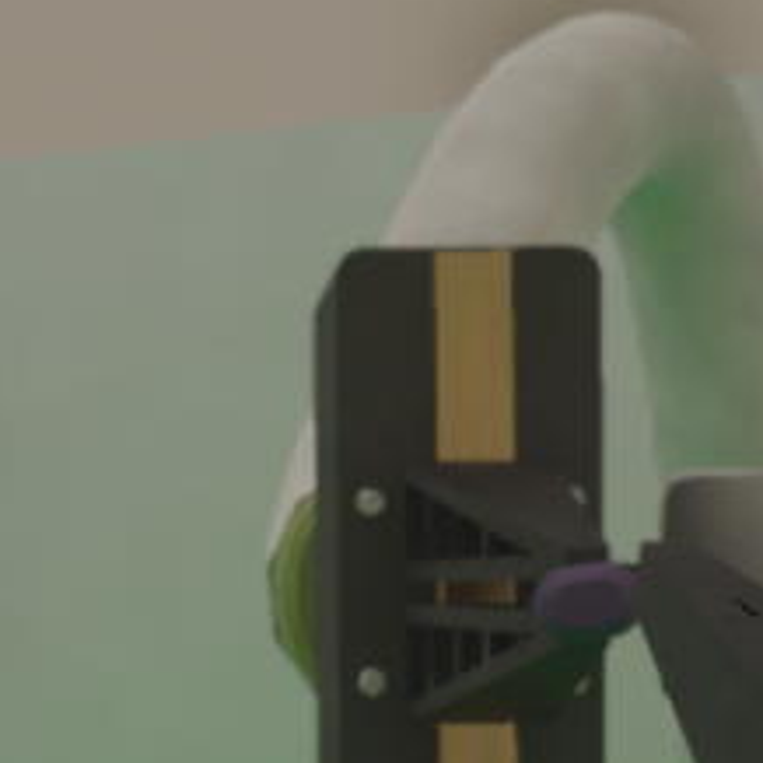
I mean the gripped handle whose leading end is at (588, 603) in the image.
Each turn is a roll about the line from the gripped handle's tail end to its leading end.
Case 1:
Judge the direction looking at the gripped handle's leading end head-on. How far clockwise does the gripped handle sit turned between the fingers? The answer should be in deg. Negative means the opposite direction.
-8

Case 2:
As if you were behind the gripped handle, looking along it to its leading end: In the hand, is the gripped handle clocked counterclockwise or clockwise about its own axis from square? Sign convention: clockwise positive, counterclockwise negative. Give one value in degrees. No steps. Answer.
+8

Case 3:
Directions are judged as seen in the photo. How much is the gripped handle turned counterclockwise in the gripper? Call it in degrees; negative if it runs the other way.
+8
